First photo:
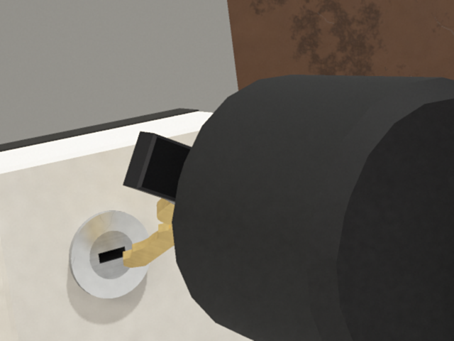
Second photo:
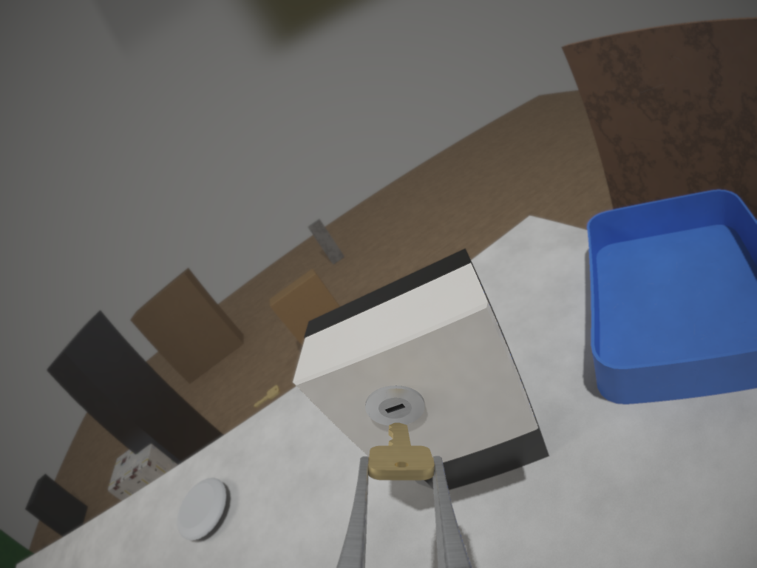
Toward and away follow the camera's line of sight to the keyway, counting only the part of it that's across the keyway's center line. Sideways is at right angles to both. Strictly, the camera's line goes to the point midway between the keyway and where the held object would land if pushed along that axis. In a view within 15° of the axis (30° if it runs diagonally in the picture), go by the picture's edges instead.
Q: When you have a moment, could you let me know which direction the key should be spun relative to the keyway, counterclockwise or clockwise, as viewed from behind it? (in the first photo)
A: Counterclockwise

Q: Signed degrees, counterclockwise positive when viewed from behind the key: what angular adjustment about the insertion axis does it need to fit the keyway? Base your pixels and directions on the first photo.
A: +29

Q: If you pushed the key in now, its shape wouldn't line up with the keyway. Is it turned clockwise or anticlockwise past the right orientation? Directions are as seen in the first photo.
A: It's turned clockwise past it.

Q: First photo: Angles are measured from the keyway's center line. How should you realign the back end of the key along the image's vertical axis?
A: Tilt it down

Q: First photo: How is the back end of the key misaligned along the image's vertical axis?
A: Tilted up

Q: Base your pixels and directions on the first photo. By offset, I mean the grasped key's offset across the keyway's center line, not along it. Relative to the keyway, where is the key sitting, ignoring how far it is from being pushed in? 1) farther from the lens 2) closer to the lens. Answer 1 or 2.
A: 1

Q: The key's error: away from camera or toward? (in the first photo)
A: Away from the camera.

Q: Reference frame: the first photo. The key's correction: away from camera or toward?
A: Toward the camera.
